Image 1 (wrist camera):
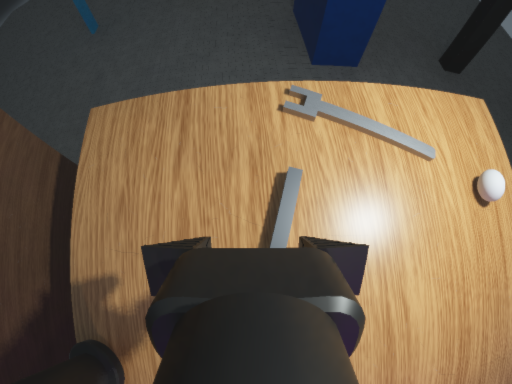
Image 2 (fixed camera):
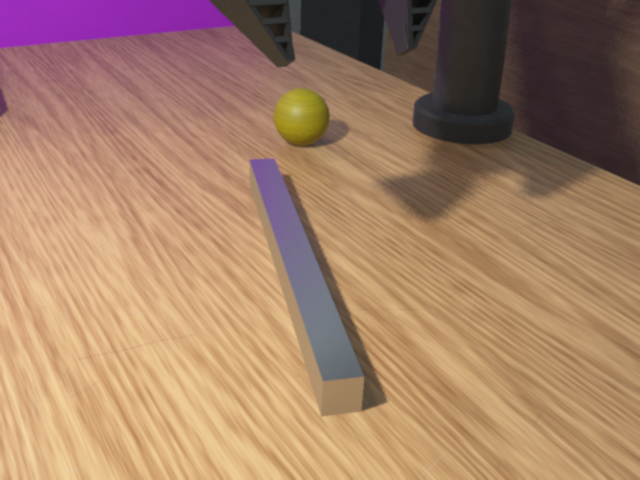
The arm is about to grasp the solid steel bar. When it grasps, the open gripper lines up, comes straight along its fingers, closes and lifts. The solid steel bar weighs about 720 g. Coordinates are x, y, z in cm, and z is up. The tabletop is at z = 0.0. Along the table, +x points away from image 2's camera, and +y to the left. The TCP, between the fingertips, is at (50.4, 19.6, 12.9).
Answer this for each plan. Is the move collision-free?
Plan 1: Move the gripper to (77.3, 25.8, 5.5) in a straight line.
Yes.
